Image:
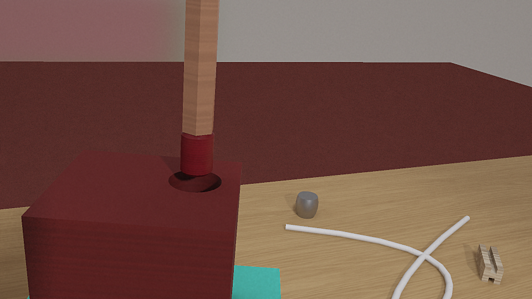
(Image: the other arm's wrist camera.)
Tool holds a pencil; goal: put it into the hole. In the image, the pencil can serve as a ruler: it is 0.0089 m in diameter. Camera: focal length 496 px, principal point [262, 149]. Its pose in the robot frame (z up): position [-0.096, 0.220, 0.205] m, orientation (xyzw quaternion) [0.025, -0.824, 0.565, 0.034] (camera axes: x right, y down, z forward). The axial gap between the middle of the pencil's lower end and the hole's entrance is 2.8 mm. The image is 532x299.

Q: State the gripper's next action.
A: It's lined up and straight, so push it straight in.

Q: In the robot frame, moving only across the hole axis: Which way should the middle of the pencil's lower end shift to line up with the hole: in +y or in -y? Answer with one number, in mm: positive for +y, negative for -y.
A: -0.2

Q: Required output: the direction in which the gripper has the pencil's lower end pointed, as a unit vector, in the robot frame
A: [0.00, 0.00, -1.00]

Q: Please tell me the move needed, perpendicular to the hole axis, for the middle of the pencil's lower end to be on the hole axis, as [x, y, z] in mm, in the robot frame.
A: [0.2, -0.2, 0.0]

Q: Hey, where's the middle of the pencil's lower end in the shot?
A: [196, 171]

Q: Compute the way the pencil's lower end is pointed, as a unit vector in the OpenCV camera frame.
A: [-0.08, 0.93, 0.36]

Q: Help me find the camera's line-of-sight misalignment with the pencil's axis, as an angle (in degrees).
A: 66

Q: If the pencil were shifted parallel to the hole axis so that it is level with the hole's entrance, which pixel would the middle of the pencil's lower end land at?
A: [195, 181]

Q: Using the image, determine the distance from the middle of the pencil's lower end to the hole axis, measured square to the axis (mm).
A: 0.3
